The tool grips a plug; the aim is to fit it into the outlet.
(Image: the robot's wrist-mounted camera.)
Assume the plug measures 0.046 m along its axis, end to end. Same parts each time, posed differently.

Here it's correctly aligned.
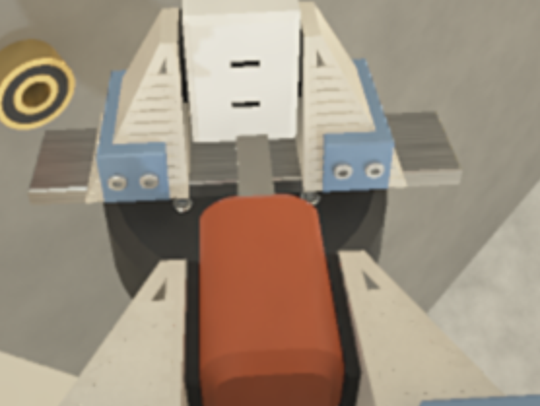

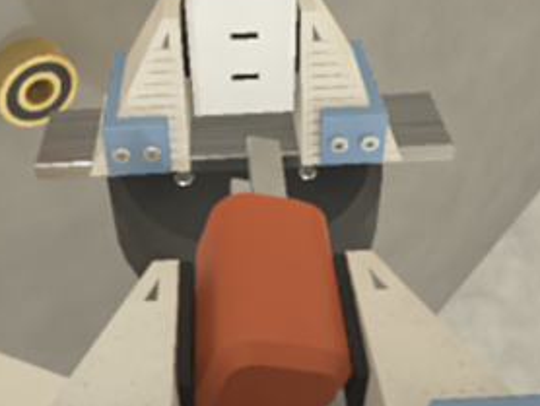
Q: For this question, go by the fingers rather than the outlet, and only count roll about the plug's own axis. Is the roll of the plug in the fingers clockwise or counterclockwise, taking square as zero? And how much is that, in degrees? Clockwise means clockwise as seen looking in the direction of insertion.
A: Clockwise, 17.3°

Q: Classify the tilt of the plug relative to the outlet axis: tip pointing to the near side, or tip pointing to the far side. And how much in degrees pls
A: Far side, 1.1°

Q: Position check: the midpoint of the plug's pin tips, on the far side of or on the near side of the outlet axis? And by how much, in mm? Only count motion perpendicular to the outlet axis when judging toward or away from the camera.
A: Far side, 3 mm

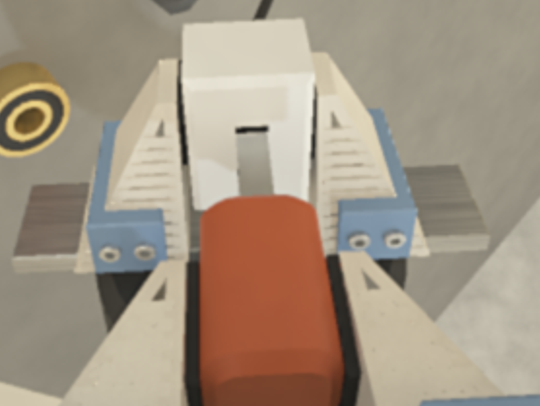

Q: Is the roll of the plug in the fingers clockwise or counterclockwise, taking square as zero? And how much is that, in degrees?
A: 0.0°

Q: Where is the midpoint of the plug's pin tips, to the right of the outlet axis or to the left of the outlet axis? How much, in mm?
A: 0 mm

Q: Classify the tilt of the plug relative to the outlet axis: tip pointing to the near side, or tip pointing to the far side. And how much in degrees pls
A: Far side, 0.1°

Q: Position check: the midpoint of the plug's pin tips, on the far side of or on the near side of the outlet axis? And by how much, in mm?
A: 0 mm

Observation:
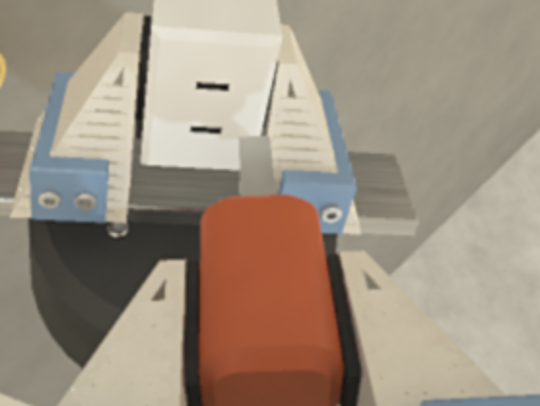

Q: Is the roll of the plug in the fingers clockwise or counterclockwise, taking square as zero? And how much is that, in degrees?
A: 0.0°

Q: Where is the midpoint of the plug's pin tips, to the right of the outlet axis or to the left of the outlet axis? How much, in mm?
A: Right, 9 mm

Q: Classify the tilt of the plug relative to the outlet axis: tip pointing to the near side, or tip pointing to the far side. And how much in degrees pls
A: Far side, 1.4°

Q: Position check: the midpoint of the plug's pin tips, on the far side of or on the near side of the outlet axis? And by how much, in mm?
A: Far side, 7 mm

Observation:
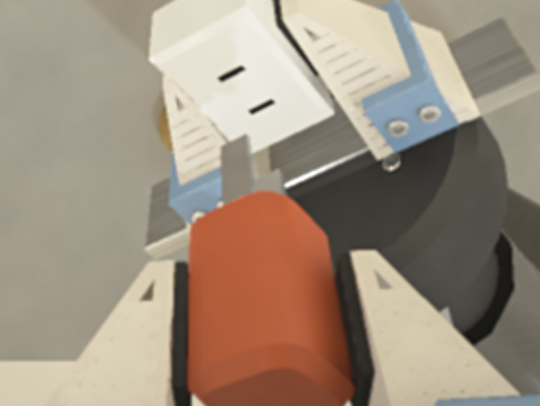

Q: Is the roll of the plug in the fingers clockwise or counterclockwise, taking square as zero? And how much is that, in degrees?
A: Counterclockwise, 31.8°

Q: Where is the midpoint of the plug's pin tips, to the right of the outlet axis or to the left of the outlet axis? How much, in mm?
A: 0 mm

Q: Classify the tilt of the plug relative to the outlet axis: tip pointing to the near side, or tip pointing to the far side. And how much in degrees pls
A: Far side, 0.3°

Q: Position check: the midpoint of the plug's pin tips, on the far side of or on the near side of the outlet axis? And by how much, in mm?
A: 0 mm

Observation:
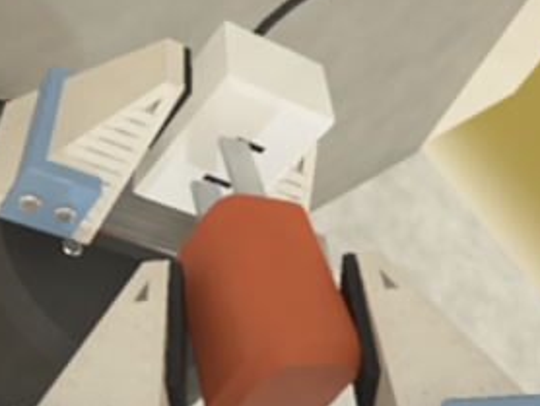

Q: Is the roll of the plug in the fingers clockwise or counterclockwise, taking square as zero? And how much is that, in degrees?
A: Clockwise, 29.8°

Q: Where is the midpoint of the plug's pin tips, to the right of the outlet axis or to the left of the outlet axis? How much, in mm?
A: Left, 3 mm

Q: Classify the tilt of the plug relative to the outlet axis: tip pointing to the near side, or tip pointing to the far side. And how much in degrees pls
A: Far side, 0.2°

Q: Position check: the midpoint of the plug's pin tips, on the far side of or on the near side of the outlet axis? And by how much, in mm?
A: Near side, 3 mm

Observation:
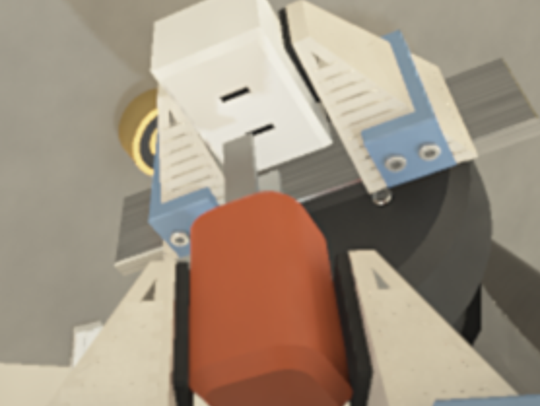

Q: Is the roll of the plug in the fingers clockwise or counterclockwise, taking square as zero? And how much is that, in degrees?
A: Counterclockwise, 25.0°

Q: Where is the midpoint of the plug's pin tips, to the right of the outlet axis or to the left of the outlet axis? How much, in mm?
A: 0 mm

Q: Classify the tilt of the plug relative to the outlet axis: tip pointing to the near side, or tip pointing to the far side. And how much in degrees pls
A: Far side, 0.2°

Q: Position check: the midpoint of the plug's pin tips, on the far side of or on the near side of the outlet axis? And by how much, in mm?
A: 0 mm

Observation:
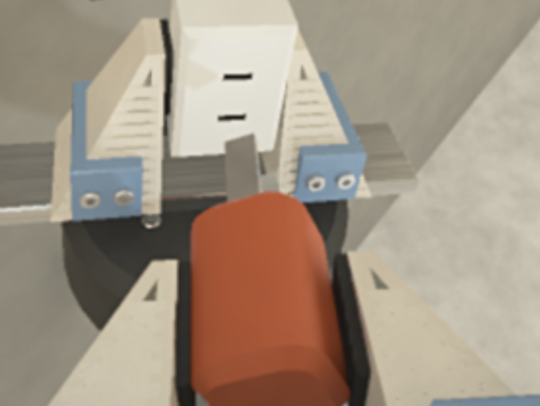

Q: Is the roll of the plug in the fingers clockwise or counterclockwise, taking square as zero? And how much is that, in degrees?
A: Counterclockwise, 20.5°

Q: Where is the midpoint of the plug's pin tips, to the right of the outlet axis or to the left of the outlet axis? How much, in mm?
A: 0 mm

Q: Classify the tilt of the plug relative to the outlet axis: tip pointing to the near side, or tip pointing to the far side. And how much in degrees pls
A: Far side, 1.6°

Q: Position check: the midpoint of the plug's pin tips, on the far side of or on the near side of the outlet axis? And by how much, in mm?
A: Near side, 2 mm
